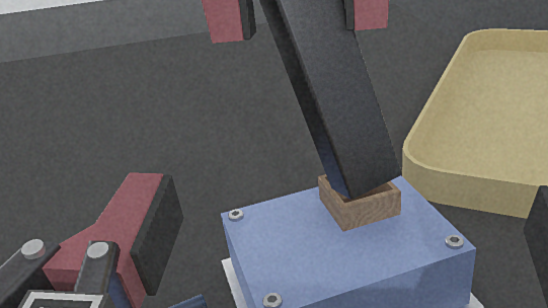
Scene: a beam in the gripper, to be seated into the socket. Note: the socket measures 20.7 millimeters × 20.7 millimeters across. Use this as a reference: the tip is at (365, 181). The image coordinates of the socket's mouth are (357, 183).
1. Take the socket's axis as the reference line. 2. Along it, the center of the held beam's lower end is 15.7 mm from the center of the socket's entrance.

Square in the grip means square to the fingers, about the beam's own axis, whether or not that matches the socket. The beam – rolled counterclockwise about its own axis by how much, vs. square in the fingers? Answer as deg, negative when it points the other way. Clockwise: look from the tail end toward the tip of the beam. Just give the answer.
19
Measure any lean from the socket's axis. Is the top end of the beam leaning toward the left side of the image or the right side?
Left side
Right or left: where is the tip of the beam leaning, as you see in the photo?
right
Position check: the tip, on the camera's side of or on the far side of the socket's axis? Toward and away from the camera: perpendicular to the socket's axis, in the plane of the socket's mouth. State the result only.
Camera's side
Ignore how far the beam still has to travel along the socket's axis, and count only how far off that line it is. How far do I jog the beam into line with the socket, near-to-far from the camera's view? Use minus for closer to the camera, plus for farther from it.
+23.1 mm
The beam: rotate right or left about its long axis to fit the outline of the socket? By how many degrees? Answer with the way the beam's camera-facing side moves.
Left, 2°
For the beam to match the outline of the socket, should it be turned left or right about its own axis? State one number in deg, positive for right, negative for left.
-2
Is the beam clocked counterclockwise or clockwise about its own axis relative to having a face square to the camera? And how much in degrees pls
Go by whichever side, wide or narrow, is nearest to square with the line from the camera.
Counterclockwise, 18°
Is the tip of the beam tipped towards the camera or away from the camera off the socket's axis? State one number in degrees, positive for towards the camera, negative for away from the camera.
13
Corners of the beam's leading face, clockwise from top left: (330, 187), (378, 165), (403, 174), (351, 199)
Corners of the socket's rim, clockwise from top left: (324, 177), (369, 164), (393, 189), (344, 203)
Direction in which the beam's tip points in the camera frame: [0.36, 0.89, 0.29]
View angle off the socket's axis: 57°
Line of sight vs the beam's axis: 71°
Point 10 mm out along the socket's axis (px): (357, 161)
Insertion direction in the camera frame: [0.09, 0.83, 0.54]
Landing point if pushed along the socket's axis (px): (366, 217)
